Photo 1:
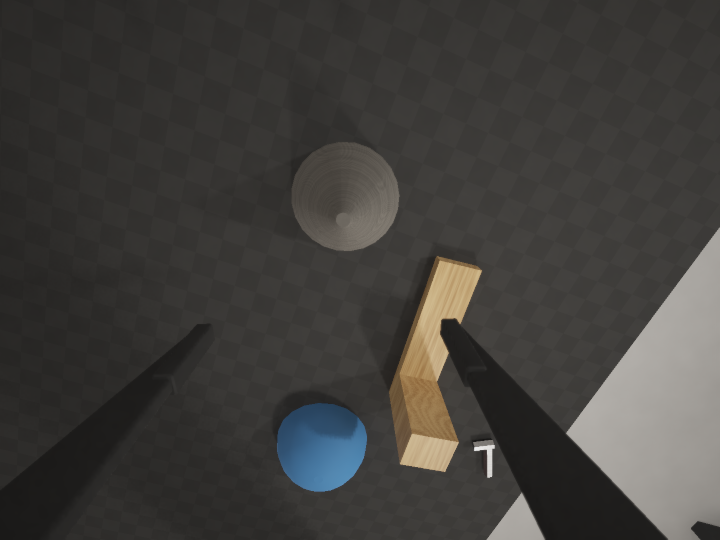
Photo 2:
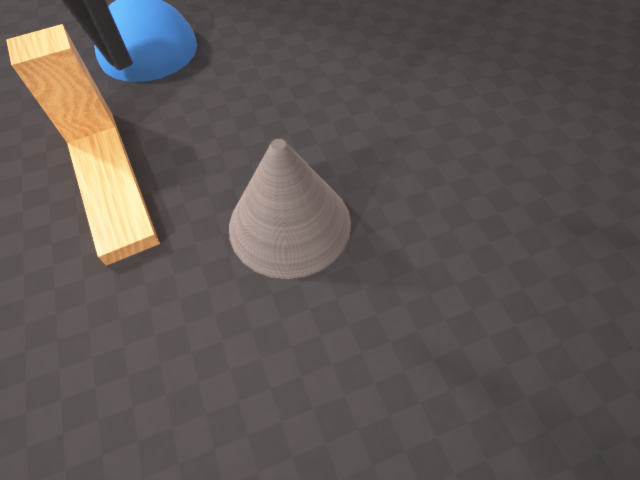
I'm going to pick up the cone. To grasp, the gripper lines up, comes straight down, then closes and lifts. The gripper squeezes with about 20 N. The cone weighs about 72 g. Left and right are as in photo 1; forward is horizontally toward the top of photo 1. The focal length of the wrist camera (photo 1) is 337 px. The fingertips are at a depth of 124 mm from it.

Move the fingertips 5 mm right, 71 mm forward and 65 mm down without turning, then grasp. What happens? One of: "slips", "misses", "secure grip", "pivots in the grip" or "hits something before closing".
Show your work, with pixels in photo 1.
Open fingertips: (254, 128) and (429, 126)
Their height above the table: 40 mm
Way in: clear.
Between the pads: nothing. They close 24 mm to the side of it.
Answer: misses
